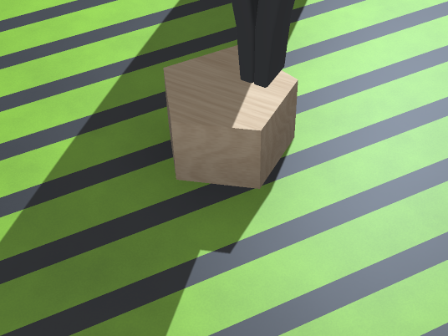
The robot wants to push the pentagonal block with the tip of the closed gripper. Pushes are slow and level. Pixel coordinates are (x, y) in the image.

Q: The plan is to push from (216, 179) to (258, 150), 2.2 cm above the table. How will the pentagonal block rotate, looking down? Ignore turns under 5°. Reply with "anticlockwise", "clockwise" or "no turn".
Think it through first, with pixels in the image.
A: In the image, it goes mostly right.
The center of mass is at (226, 117).
The push's line passes below the center of mass.
Pushing right, below the center of mass, turns it counterclockwise.
Answer: anticlockwise
